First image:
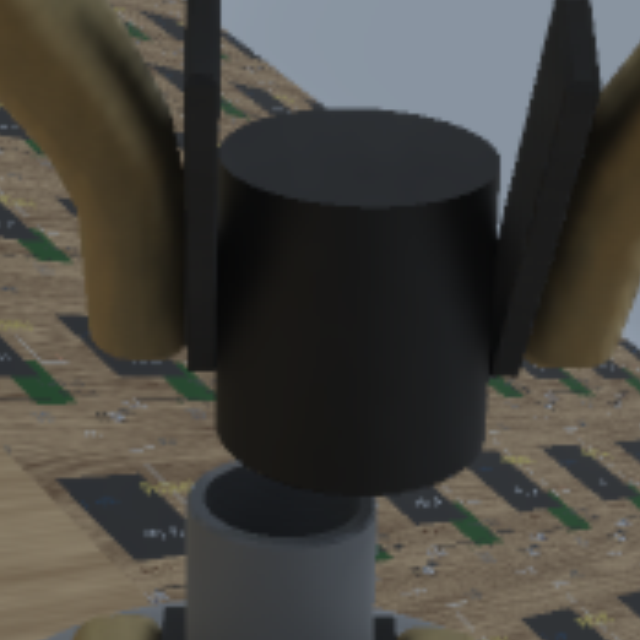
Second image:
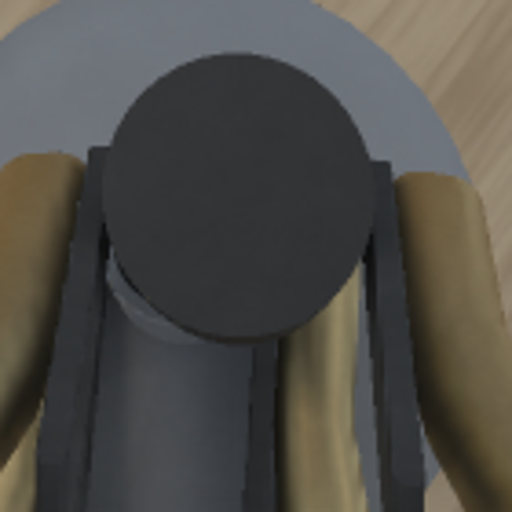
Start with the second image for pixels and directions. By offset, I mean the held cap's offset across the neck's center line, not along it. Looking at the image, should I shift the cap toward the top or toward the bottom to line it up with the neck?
Shift it toward the bottom of the image.
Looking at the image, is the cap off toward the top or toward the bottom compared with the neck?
It's off toward the top of the image.
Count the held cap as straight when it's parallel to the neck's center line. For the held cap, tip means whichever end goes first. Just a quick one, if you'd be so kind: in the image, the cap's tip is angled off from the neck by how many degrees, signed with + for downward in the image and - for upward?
-3°
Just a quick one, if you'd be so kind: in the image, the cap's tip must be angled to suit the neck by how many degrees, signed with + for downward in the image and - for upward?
+3°
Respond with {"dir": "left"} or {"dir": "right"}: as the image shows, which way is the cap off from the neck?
{"dir": "right"}
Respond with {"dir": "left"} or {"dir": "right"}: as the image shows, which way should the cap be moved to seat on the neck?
{"dir": "left"}
